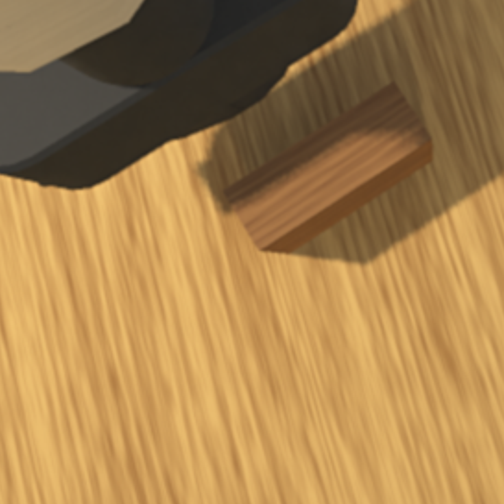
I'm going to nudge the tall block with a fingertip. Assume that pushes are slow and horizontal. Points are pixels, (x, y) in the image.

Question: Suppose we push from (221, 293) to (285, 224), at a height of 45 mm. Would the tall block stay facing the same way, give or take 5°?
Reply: Yes.
